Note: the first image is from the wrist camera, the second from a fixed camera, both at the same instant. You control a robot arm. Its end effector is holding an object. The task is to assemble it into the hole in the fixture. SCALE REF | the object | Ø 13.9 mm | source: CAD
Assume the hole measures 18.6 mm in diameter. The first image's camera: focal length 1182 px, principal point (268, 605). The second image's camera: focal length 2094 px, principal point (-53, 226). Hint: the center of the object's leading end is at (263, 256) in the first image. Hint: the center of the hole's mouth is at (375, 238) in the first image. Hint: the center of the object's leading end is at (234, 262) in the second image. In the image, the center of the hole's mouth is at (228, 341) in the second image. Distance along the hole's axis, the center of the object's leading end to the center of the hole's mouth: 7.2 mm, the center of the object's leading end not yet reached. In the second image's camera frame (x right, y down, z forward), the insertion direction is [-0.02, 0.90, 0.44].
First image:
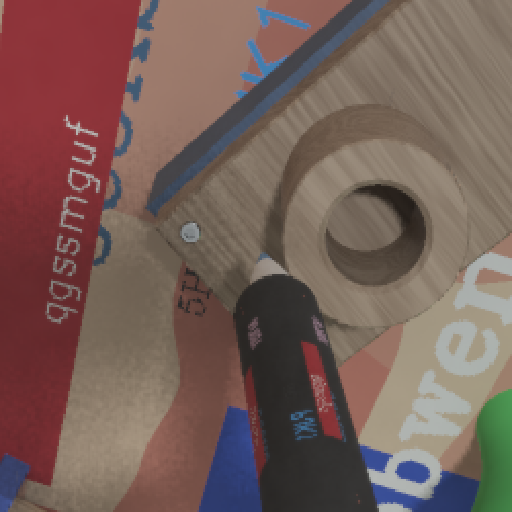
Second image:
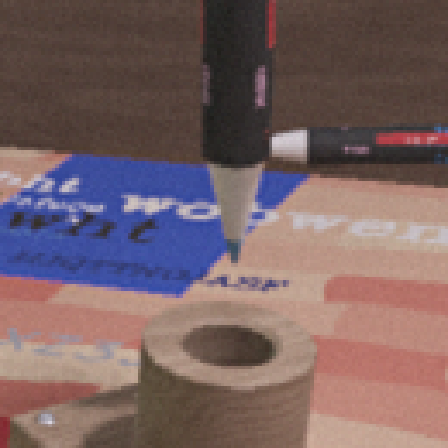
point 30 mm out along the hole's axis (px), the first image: (389, 294)
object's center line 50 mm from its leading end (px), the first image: (291, 384)
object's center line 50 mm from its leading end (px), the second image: (237, 42)
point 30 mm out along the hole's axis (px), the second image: (241, 205)
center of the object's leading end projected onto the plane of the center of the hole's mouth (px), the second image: (231, 293)
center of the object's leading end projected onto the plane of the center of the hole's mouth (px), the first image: (263, 244)

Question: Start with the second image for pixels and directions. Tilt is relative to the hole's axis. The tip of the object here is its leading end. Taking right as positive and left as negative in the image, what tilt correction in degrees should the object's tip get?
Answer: -3.7°

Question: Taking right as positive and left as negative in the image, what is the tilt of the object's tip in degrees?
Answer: 3.7°

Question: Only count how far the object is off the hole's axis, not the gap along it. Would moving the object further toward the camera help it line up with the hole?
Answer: Yes

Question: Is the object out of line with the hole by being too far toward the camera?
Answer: No

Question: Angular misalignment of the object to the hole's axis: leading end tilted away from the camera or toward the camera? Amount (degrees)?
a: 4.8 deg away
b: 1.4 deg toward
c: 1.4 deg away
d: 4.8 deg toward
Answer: a
